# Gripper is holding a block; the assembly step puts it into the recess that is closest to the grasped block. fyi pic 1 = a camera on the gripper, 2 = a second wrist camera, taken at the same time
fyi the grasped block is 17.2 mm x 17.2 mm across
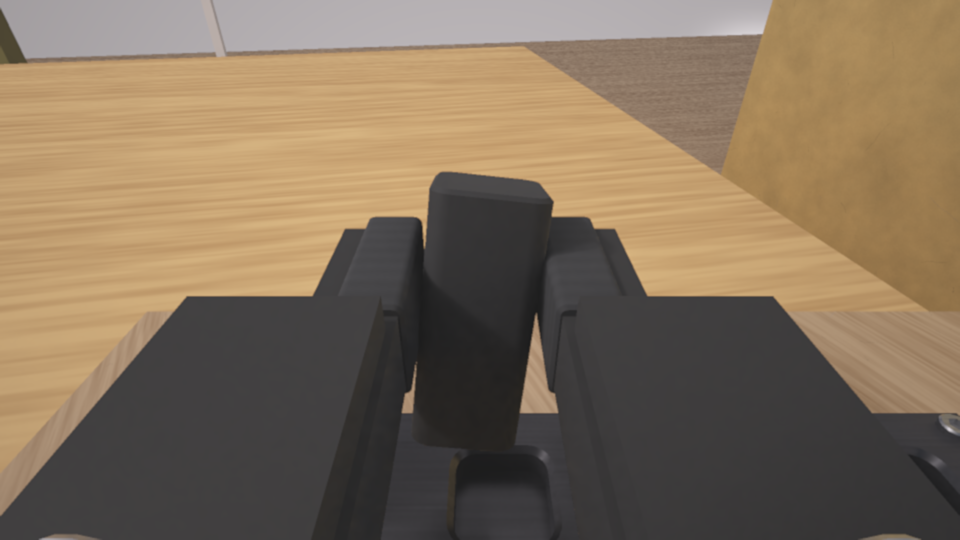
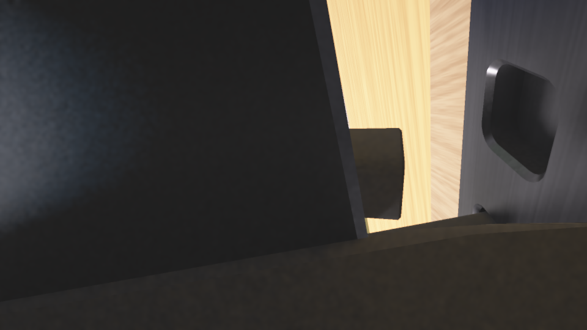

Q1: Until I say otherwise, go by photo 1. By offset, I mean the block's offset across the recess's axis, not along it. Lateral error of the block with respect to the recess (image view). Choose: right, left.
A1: Left

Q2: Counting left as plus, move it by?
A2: -8 mm

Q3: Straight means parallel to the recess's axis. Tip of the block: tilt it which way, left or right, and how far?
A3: 6° to the right

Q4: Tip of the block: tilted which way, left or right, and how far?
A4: 6° to the left

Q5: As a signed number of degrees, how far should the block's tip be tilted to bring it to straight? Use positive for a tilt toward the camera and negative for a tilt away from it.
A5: -15°

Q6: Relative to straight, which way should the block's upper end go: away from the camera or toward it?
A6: Its upper end should go toward the camera.
